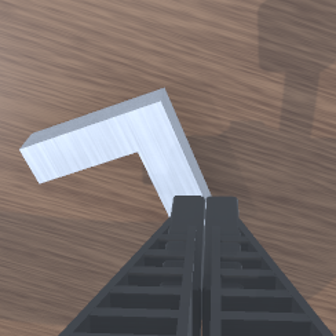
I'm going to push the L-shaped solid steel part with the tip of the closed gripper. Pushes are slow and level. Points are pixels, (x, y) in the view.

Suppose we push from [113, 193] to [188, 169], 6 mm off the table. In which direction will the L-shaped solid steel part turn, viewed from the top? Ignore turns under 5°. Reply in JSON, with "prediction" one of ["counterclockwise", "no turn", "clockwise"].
{"prediction": "counterclockwise"}
